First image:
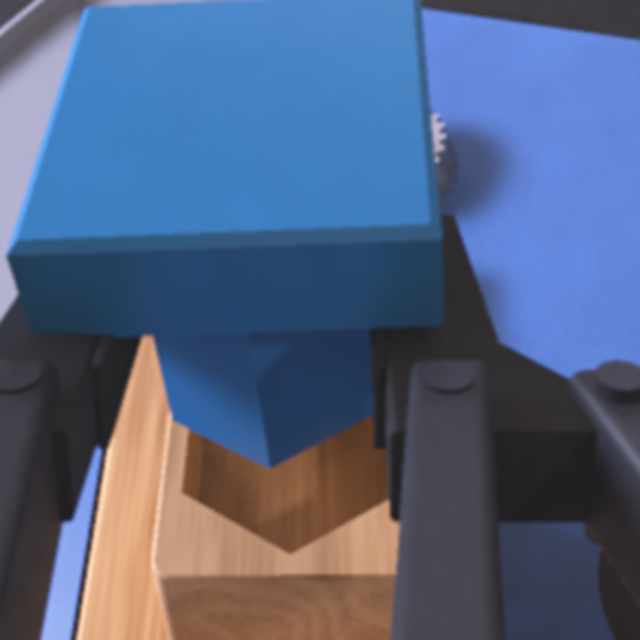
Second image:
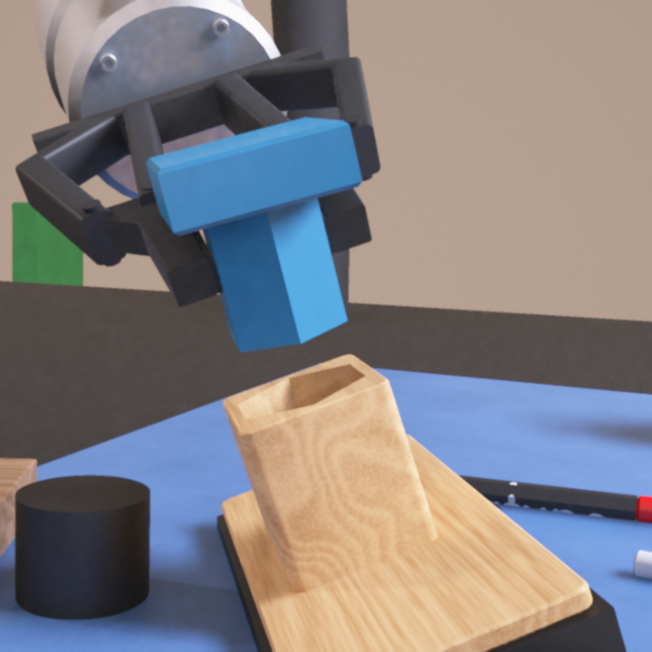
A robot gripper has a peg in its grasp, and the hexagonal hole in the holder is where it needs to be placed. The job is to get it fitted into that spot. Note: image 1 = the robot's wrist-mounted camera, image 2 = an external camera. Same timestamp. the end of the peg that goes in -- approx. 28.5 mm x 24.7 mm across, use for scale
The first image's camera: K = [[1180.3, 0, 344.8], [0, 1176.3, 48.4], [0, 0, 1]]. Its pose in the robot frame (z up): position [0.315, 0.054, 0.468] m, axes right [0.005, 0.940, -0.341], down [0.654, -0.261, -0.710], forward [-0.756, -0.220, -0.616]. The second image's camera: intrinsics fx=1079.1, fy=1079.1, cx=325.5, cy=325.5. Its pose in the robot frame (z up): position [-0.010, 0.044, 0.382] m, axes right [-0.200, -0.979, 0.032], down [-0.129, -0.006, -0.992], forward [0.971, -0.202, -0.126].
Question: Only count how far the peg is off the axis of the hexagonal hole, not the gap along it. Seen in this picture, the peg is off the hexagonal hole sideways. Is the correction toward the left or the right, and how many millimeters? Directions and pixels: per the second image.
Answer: Toward the left, 2 mm

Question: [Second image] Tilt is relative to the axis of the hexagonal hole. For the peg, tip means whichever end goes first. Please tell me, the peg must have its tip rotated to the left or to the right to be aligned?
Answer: To the right.

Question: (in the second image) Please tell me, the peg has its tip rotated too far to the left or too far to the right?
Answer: Too far to the left.

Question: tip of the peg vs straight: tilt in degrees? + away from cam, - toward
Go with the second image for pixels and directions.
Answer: +4°
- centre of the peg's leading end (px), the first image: (276, 369)
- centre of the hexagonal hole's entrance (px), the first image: (294, 434)
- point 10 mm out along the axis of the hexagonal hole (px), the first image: (291, 392)
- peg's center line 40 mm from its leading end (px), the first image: (241, 128)
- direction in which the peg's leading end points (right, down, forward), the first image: [0.06, 0.80, 0.59]
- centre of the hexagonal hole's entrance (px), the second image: (300, 390)
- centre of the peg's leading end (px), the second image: (288, 329)
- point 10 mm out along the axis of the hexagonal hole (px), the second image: (286, 350)
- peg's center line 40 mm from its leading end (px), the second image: (243, 157)
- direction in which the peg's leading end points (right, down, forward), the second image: [0.23, 0.94, 0.25]
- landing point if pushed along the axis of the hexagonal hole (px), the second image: (308, 388)
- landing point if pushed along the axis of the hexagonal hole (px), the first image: (280, 431)

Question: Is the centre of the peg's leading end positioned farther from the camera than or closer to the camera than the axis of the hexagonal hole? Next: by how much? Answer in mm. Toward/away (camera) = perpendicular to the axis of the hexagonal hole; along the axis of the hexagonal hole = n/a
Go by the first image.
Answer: farther, 1 mm

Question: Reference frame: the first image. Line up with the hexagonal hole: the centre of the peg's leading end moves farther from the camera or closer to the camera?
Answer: closer
